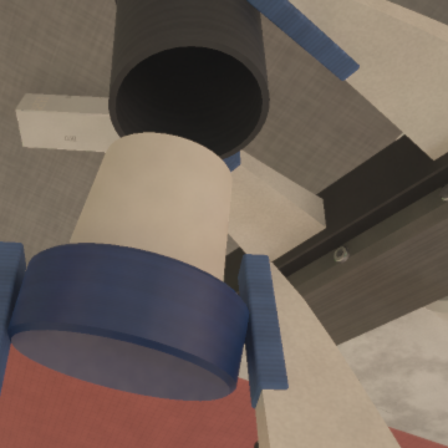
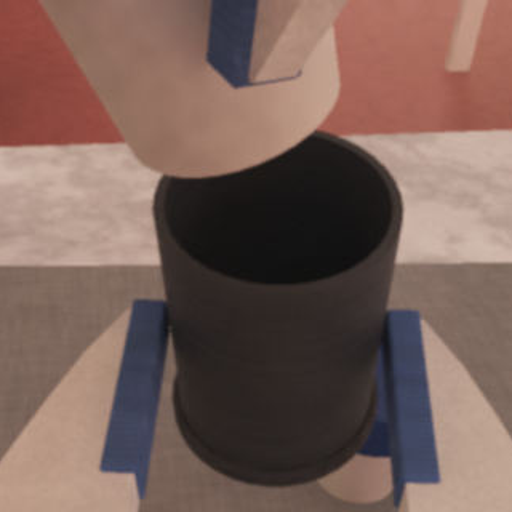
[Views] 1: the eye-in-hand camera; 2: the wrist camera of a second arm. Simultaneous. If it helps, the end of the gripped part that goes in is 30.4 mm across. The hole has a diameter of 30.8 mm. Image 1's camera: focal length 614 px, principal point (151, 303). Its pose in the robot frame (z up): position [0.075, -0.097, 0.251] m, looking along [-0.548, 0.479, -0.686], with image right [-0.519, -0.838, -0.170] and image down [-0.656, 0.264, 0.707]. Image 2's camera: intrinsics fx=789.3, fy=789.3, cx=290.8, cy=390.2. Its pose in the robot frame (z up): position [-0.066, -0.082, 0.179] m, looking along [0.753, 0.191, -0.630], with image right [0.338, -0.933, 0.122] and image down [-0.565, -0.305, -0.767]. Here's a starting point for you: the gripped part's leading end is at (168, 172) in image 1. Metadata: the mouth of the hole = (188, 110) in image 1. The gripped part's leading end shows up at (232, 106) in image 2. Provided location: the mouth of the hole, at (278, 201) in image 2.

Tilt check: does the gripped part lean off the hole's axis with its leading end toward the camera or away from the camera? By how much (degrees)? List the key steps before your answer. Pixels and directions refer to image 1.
If it were straight, the gripped part would be seen about 47° from end-on
It's seen about 59° from end-on
Its back end leans 59 - 47 = 12° away from the camera, so its leading end points toward the camera
So: 12 degrees toward

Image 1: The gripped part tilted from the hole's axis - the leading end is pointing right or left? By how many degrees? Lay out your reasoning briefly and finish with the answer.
Leading end at (168, 172)
30 mm back along its center line: (134, 308)
If it were straight, that would be at (166, 298)
The difference has a component of 32.8 px left
At about 5.43 px/mm, that's 32.8 / 5.43 = 6.0 mm
Its back end leans asin(6.0 / 30) = 12° that way, so its leading end points right
So: 12 degrees right

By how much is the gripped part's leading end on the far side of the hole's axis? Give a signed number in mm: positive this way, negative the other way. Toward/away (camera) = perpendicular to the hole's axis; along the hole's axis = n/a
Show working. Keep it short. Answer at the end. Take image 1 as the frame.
Image 1: leading end at (168, 172), hole at (188, 110)
Image 2: leading end at (232, 106), hole at (278, 201)
Let g be the gap along the axis, d the offset away from image 1's camera, and s the offset to the right in image 1
s ≈ -4.2 mm
In image 1 it looks 12.2 mm out along the axis: 0.66 g + 0.75 d + 0.02 s = 12.2
In image 2 it looks 11.1 mm out along the axis: 0.76 g - 0.4 d - 0.51 s = 11.1
Solving: g = 13.9 mm, d = 4.1 mm
So: 4.1
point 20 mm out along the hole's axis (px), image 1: (189, 181)
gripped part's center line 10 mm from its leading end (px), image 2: (204, 27)
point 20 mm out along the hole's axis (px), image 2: (280, 64)
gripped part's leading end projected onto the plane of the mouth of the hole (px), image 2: (235, 196)
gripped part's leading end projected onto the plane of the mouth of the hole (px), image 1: (168, 124)

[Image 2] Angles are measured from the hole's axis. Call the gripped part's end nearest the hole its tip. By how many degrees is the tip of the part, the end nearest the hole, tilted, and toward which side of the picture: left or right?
16° to the right

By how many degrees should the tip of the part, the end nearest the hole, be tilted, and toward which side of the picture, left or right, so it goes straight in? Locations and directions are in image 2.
16° to the left
